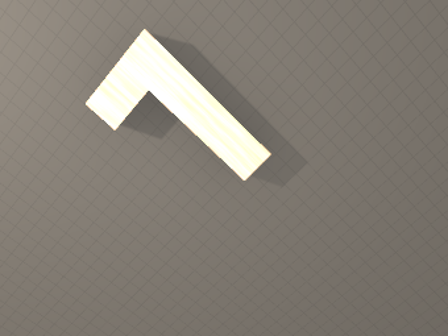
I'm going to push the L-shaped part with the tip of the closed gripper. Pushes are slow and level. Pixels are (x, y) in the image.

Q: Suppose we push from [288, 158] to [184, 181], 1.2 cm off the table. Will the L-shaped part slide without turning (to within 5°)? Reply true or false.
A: false
